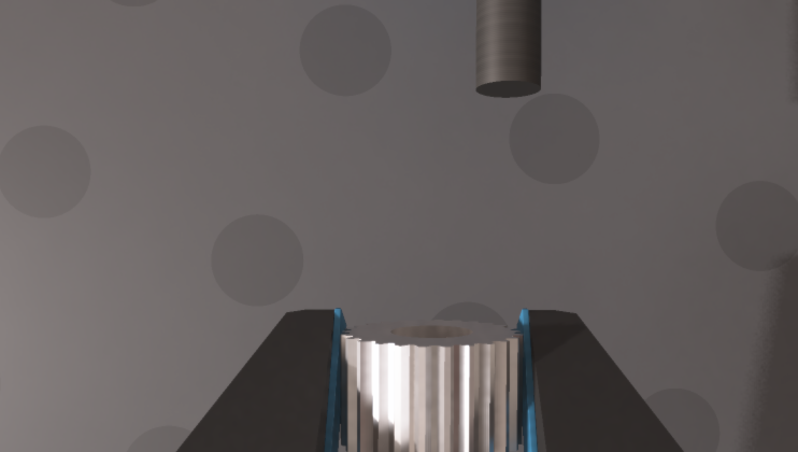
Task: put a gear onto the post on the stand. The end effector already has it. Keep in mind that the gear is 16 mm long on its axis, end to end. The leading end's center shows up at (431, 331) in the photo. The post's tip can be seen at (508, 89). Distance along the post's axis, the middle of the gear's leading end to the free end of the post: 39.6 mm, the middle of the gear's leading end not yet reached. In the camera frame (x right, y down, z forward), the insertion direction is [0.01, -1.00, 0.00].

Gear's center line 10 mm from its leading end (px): (431, 398)
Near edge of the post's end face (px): (510, 80)
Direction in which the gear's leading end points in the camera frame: [0.00, -1.00, -0.04]
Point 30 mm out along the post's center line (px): (507, 265)
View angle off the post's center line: 75°
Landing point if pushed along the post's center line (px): (433, 63)

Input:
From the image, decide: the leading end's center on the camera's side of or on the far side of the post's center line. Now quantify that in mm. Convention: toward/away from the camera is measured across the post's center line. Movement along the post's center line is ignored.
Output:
15.2 mm to the camera's side

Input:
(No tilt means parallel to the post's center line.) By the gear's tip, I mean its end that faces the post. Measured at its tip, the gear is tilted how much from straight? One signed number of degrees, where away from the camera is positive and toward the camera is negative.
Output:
-2°
